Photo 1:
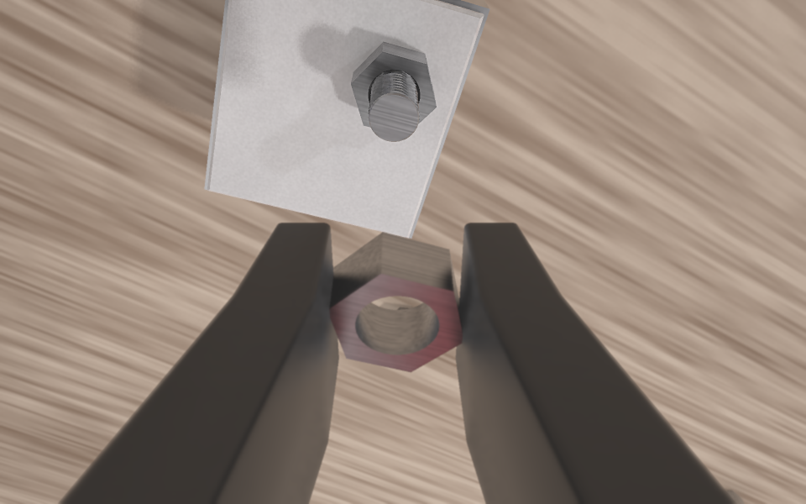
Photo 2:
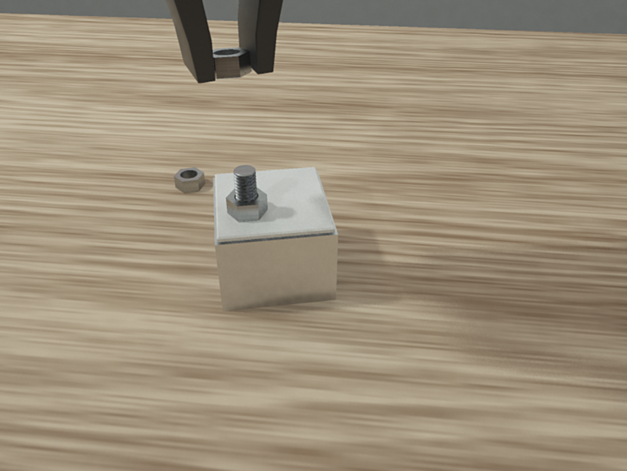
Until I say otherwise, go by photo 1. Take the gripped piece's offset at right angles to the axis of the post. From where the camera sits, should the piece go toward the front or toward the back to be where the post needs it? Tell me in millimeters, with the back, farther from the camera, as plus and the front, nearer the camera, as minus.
-9.0 mm

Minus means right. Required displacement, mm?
0.8 mm

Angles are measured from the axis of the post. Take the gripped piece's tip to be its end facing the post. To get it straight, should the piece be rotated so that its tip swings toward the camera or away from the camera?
Away from the camera

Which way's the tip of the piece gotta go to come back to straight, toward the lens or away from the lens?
Away
